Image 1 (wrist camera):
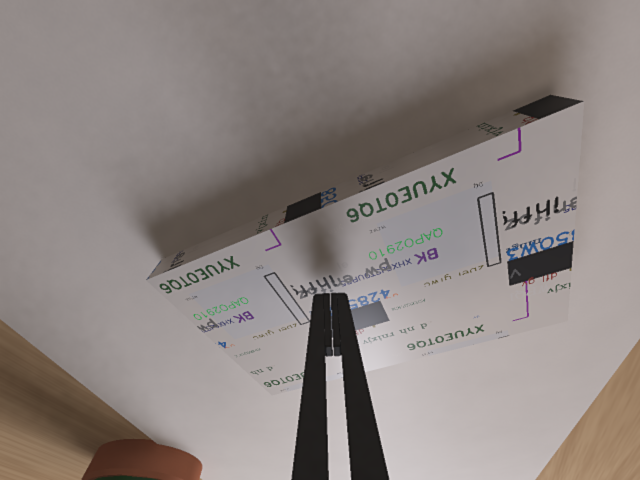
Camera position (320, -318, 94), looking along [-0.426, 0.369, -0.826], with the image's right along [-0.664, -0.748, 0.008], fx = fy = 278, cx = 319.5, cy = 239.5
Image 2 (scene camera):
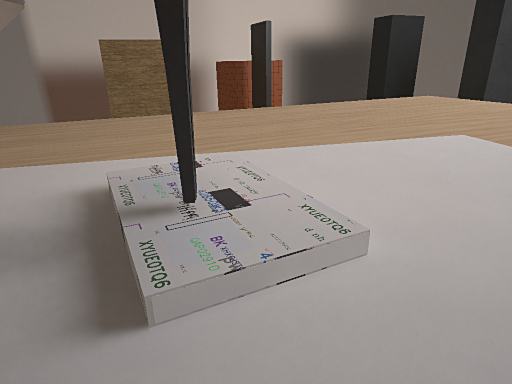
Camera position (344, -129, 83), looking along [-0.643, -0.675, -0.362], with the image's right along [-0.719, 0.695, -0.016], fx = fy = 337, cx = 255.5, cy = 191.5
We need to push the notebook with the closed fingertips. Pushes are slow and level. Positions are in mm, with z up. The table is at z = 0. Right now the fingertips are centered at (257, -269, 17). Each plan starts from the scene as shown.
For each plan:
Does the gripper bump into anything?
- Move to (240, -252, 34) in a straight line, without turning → No
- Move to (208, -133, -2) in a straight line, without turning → Yes
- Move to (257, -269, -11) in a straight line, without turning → Yes
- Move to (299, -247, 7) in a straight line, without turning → Yes
